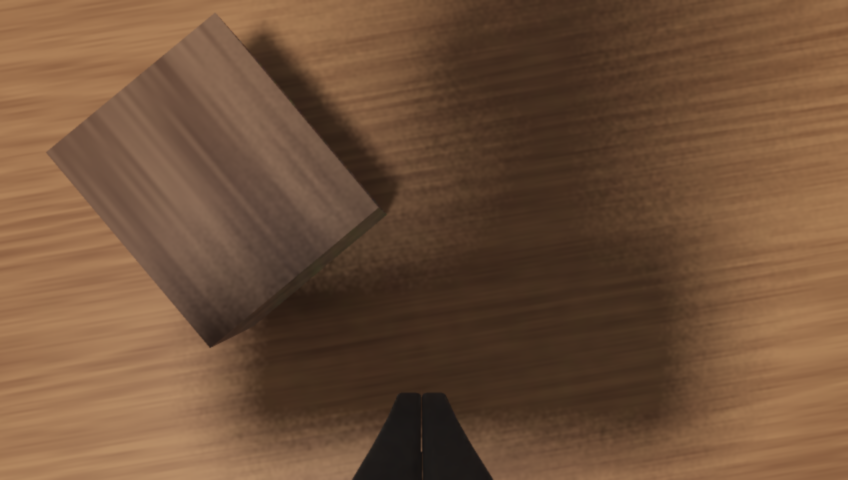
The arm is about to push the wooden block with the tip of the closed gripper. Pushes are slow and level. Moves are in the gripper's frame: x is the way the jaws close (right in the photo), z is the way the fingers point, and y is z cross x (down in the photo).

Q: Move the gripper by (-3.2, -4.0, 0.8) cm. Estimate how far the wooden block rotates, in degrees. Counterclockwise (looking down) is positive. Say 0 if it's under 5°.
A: 0

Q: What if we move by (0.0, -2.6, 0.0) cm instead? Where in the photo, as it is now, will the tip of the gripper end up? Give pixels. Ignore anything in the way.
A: (422, 305)

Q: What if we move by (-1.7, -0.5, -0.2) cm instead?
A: (354, 387)
